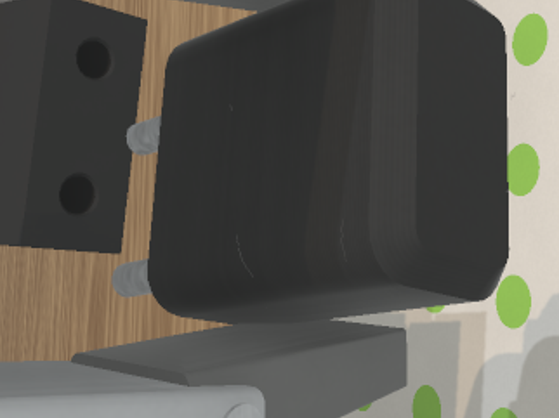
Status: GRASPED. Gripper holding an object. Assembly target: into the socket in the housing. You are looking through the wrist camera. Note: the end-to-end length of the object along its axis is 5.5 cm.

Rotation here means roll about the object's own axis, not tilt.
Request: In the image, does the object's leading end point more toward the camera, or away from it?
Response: Away

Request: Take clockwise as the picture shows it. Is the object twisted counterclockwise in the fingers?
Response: No

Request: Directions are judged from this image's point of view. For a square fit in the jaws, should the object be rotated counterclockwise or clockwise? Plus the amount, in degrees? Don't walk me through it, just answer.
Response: Counterclockwise, 14°
